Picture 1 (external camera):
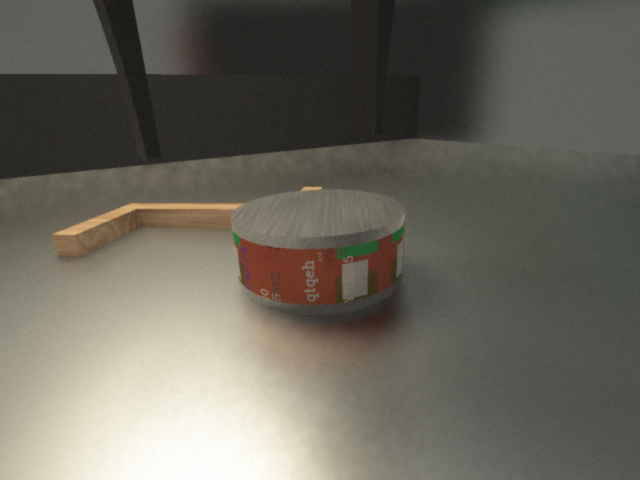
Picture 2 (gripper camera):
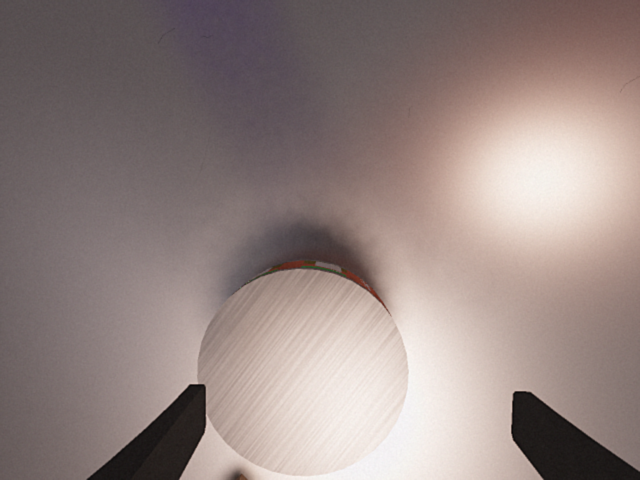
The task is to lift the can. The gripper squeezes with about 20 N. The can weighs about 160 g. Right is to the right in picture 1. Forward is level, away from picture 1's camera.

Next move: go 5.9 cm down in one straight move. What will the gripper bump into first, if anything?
The can
